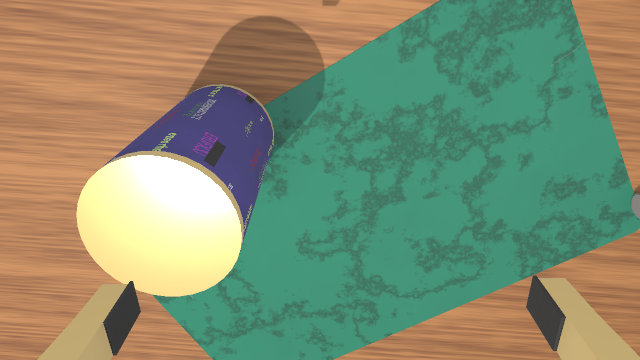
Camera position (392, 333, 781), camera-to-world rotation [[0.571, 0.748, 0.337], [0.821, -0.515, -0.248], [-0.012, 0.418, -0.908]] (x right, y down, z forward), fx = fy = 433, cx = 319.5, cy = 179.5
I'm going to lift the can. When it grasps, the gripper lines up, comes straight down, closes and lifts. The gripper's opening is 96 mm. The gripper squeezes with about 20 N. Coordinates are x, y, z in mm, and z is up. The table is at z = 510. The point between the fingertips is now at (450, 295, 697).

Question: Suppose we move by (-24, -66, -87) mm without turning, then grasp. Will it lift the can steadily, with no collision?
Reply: Yes.
